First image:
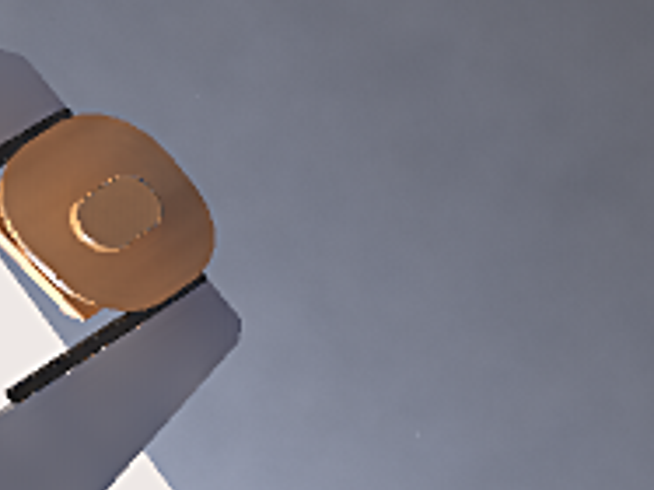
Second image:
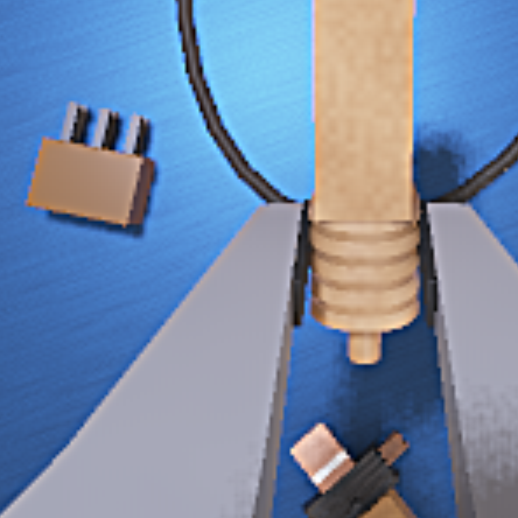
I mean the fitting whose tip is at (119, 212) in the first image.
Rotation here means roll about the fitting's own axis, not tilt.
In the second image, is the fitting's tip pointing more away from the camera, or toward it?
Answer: Away
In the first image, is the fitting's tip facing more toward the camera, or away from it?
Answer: Toward
